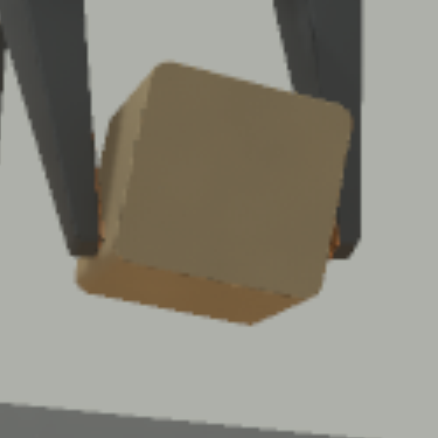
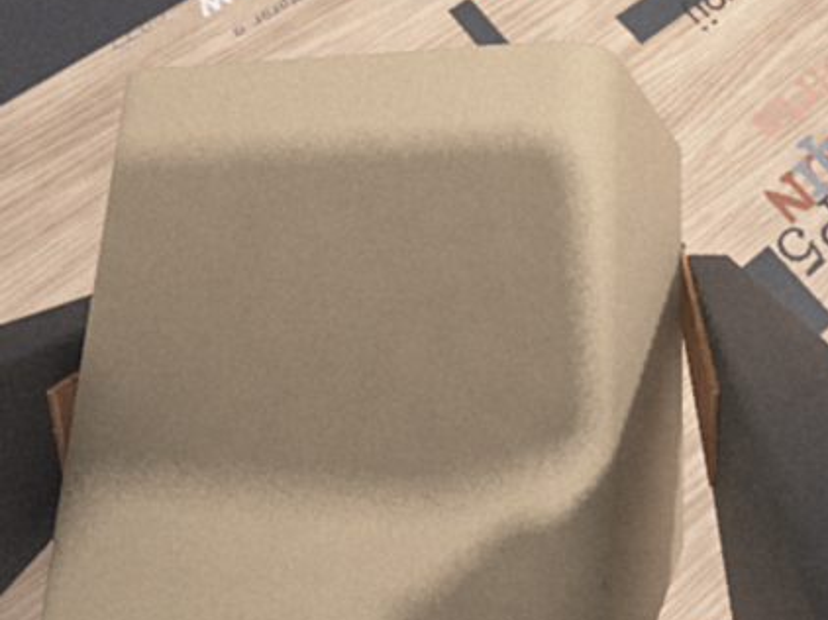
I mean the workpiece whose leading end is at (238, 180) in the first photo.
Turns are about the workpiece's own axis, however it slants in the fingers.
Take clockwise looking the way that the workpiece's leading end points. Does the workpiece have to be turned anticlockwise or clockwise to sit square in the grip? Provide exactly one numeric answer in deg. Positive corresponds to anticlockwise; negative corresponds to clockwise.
-12

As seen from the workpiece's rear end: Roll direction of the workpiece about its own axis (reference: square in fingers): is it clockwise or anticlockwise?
anticlockwise

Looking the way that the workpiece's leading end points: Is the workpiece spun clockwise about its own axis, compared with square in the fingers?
no

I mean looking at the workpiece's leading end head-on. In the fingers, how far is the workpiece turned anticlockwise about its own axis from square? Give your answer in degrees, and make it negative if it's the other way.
-12
